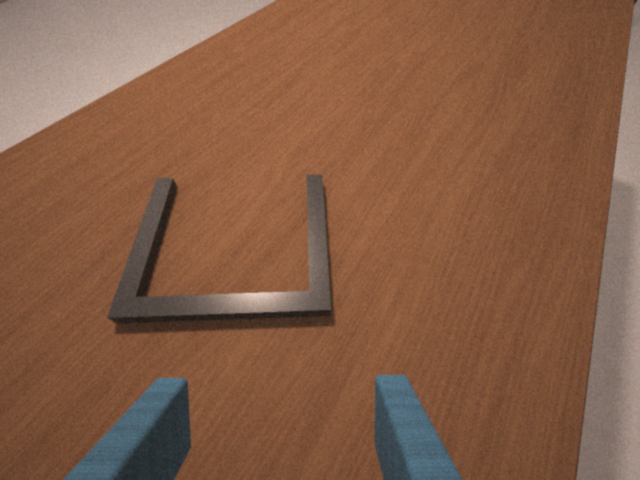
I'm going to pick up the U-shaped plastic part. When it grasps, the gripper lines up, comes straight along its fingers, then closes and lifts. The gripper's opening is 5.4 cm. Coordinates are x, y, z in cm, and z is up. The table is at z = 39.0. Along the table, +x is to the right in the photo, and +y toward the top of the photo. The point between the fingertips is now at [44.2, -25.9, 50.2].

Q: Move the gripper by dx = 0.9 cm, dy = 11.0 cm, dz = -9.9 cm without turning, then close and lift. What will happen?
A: It's held firmly, and lifts cleanly.
